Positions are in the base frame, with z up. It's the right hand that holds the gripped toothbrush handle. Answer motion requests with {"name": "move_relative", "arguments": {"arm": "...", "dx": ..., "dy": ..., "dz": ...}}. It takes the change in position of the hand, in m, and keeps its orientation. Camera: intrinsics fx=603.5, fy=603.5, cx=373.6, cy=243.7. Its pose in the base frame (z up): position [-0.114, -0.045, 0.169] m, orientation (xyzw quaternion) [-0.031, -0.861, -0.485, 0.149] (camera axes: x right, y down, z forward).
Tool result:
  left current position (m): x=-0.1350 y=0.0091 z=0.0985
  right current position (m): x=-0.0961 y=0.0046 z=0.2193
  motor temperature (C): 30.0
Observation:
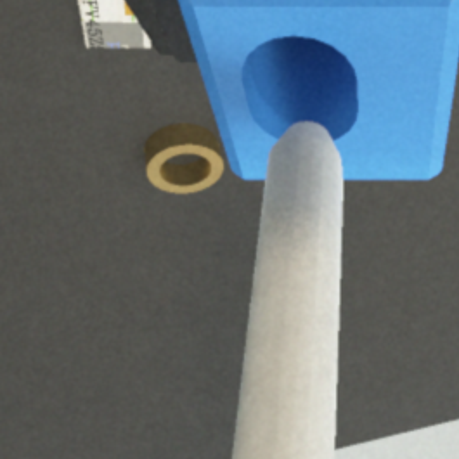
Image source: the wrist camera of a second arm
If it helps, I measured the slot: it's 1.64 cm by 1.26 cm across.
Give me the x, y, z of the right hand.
x=-0.0961 y=0.0046 z=0.2193
